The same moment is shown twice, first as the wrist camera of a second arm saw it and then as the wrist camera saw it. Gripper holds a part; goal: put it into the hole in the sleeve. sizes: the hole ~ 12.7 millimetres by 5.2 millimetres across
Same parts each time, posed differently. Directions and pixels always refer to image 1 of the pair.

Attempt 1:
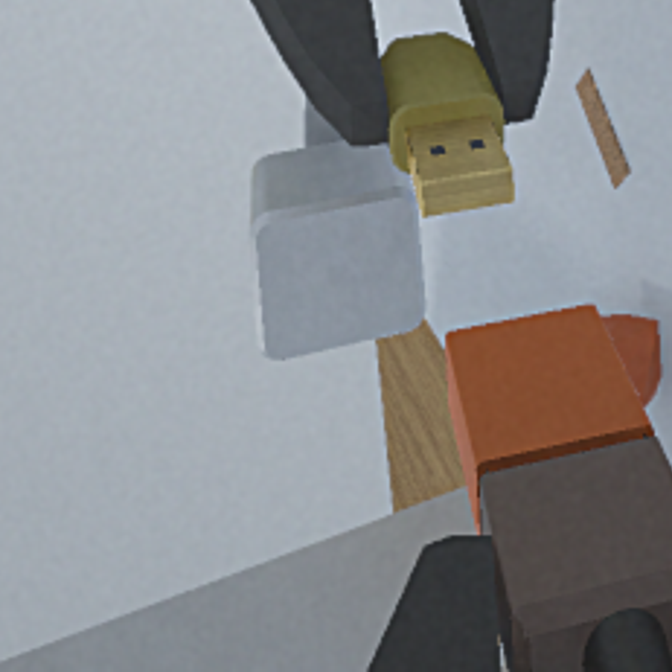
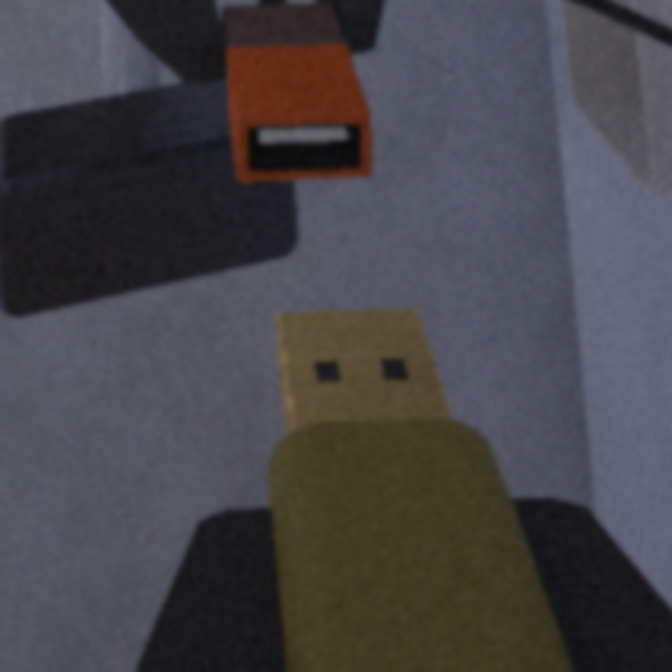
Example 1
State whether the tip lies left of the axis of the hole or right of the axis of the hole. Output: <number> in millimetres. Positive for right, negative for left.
0.0

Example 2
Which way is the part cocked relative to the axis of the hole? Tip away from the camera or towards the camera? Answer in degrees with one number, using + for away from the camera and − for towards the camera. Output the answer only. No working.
0

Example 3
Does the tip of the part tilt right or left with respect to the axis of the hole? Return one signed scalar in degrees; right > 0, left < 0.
0

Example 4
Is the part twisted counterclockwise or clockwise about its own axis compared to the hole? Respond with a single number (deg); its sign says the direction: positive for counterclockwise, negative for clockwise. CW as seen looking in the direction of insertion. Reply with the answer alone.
0

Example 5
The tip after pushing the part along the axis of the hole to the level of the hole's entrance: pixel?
x=522, y=352

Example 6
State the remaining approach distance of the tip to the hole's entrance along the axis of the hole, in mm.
23.1 mm

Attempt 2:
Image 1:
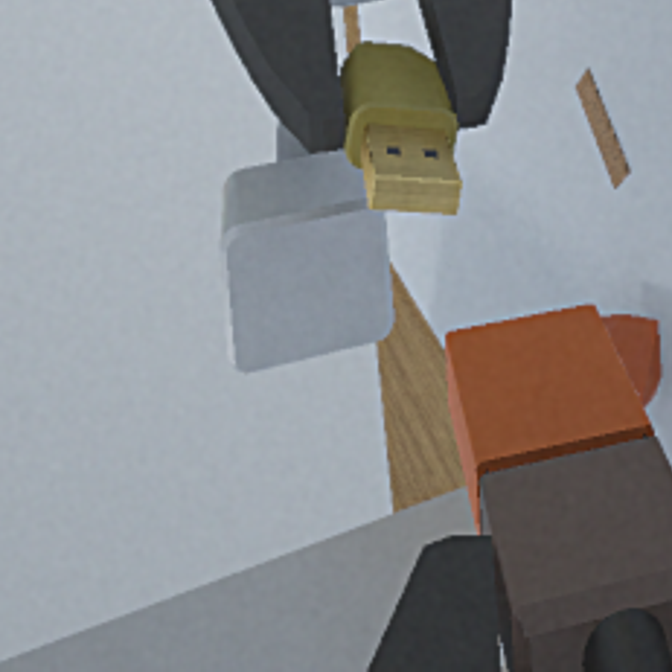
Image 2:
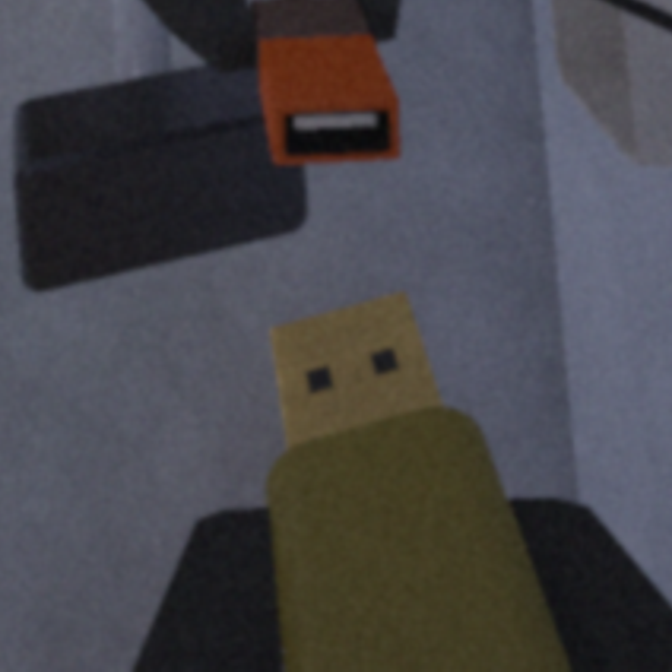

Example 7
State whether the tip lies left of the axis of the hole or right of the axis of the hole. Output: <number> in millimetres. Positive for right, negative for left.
-6.3

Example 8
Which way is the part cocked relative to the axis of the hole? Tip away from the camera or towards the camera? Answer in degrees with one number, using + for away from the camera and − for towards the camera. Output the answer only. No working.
0

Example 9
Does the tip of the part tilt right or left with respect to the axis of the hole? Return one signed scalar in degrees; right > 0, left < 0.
0

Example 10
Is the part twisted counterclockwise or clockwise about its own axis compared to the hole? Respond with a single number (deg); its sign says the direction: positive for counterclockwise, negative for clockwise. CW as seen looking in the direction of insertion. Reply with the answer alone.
13

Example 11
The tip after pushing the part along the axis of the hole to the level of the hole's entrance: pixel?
x=467, y=403

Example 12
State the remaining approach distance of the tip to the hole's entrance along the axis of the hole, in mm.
29.5 mm

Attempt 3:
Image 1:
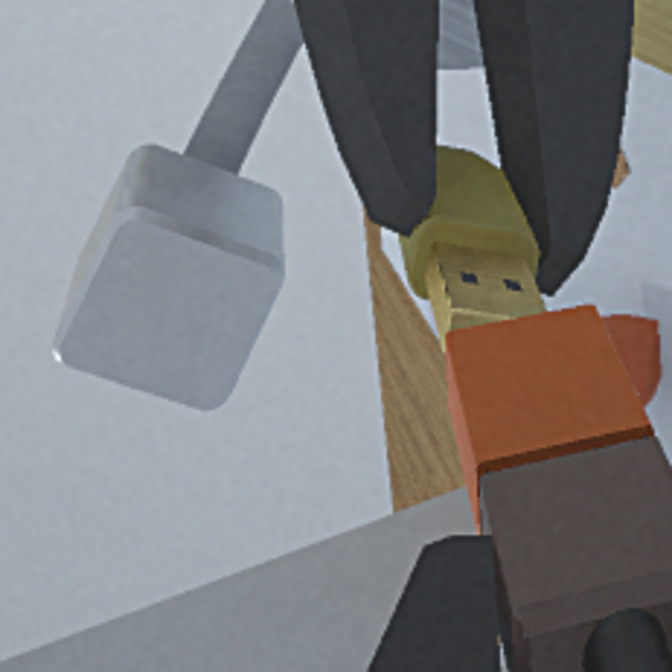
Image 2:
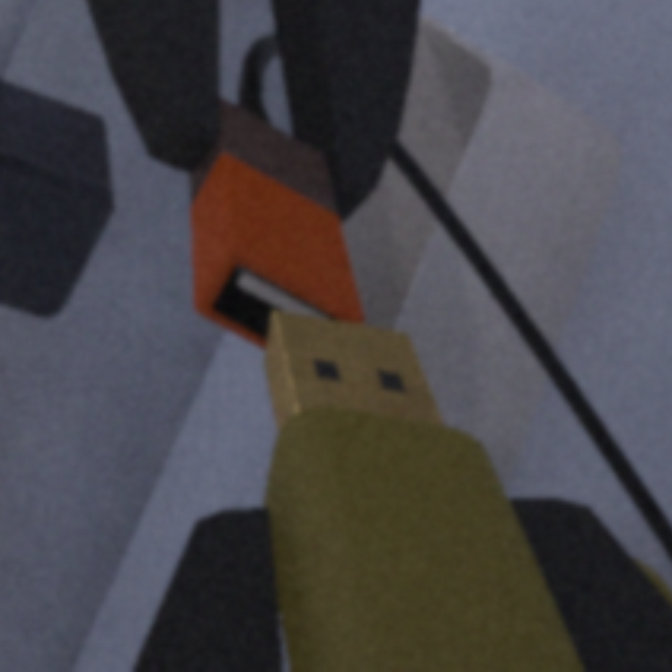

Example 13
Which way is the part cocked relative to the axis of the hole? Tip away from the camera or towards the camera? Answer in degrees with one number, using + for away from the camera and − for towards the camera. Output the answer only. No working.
-6

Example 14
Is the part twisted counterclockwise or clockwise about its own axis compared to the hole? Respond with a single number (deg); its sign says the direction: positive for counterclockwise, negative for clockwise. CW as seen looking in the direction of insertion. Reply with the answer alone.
17

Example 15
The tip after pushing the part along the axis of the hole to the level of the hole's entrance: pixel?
x=526, y=425

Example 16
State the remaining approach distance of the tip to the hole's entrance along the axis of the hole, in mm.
9.9 mm
